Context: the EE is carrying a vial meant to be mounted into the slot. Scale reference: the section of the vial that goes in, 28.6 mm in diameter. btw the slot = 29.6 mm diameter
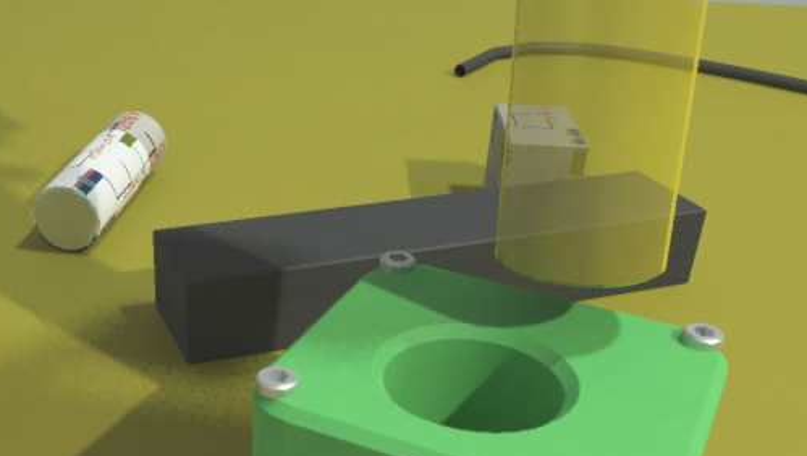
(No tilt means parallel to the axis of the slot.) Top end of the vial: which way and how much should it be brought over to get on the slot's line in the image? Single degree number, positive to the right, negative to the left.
4°
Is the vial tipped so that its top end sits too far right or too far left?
left
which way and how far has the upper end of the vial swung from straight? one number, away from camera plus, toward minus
+8°
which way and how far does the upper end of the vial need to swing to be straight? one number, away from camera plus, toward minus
-8°
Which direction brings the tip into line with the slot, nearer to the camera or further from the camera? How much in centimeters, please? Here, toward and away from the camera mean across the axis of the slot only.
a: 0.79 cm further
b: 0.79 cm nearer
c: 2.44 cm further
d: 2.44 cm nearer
d
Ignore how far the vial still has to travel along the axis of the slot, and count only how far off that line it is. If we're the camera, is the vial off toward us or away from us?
away from us
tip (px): (578, 263)
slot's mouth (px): (474, 373)
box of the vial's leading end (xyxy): [503, 242, 656, 287]
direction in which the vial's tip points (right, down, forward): [0.00, 0.91, 0.41]
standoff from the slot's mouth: 1.07 cm
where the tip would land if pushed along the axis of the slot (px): (567, 317)
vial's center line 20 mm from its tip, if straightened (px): (600, 152)
